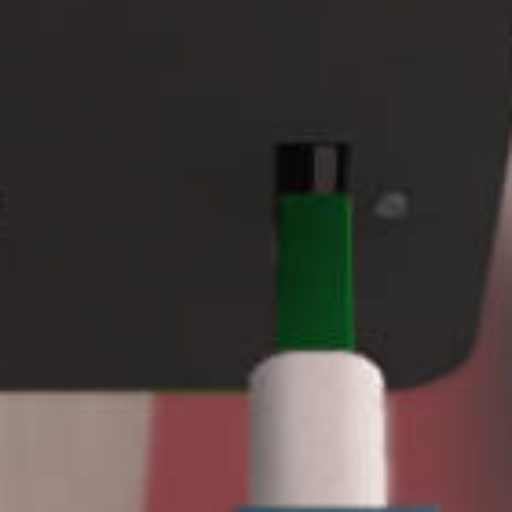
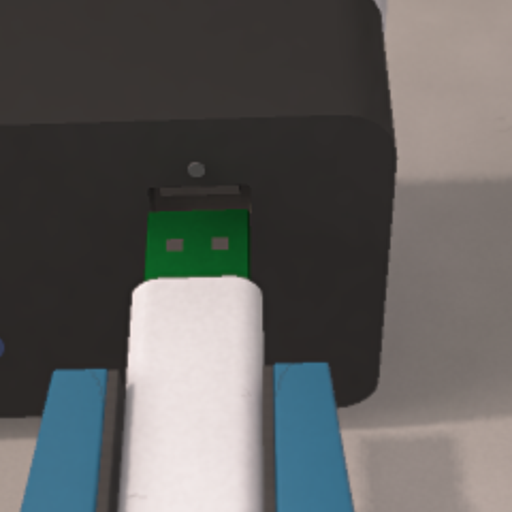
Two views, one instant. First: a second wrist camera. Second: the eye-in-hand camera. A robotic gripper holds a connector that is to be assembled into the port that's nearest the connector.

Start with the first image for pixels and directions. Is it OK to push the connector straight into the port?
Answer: Yes. It's lined up and straight, so slide it straight in.
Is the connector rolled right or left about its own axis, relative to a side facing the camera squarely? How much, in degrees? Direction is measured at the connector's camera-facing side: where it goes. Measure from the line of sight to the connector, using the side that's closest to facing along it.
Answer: 2° right
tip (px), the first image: [311, 249]
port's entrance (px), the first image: [310, 202]
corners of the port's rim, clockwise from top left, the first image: [273, 141], [351, 142], [343, 258], [272, 258]
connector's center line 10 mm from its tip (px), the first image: [313, 382]
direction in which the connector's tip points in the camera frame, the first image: [-0.02, -0.88, 0.47]
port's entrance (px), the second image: [200, 200]
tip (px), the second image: [199, 222]
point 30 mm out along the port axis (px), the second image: [194, 401]
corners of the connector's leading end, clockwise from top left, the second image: [147, 210], [248, 207], [250, 234], [152, 237]
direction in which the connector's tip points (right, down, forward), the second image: [-0.02, -0.84, 0.55]
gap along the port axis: 3.6 mm
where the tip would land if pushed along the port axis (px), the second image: [200, 200]
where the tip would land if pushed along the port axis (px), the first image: [310, 203]
